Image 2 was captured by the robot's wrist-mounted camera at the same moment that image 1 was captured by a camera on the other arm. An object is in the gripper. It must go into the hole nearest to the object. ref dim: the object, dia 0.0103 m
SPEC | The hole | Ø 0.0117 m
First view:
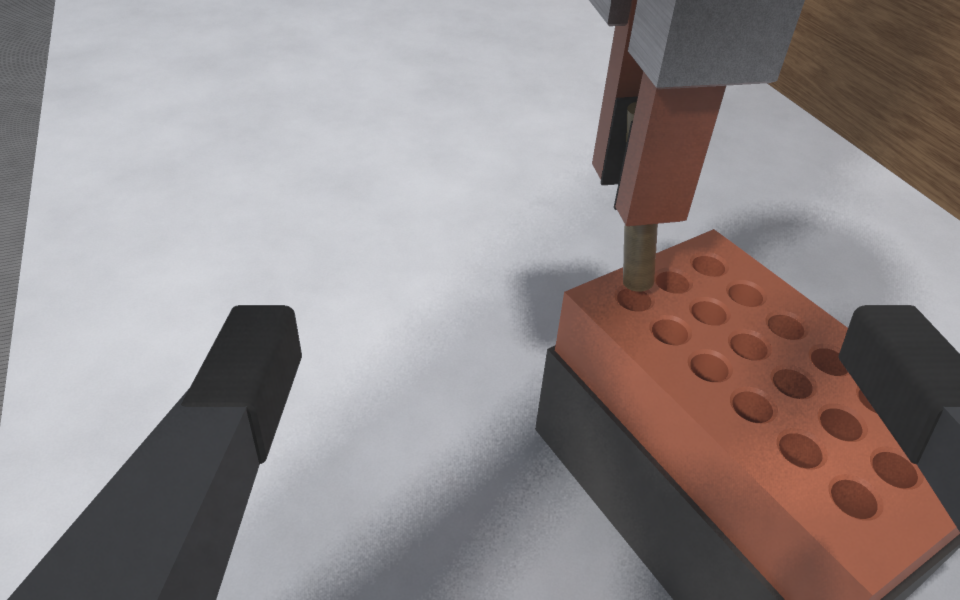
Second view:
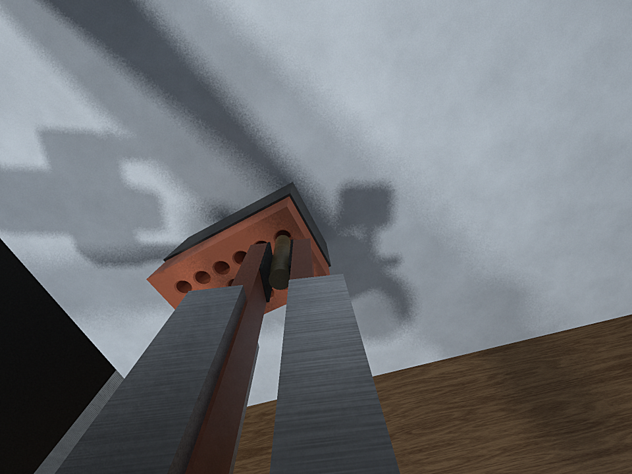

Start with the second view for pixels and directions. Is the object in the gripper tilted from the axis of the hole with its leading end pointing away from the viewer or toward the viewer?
away

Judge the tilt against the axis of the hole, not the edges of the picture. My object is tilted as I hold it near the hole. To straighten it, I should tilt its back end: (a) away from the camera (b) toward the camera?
a

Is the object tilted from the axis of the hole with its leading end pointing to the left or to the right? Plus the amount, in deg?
left, 2 deg
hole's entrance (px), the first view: (634, 297)
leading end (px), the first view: (638, 281)
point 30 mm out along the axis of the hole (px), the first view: (652, 226)
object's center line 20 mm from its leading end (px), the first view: (640, 232)
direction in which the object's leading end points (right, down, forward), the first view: [0.11, 0.76, 0.65]
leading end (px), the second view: (283, 242)
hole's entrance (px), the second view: (283, 238)
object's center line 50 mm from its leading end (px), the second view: (280, 269)
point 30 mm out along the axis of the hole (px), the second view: (279, 257)
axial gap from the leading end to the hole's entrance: 6.8 mm
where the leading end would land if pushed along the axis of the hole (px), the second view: (283, 238)
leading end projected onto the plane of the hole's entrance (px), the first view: (634, 296)
